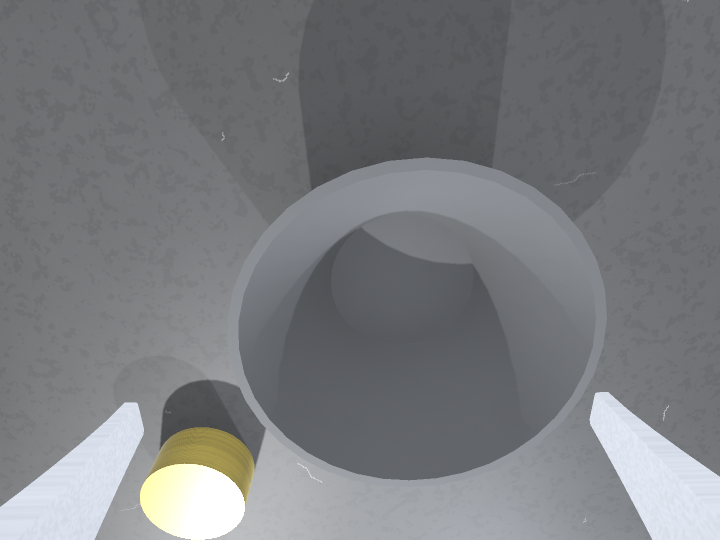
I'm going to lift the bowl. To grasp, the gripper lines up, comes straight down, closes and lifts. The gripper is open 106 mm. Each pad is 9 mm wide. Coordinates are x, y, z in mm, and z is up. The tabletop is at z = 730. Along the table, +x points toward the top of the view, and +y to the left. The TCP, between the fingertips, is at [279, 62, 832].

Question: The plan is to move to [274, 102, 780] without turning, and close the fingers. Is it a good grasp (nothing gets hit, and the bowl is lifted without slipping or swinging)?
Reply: No.
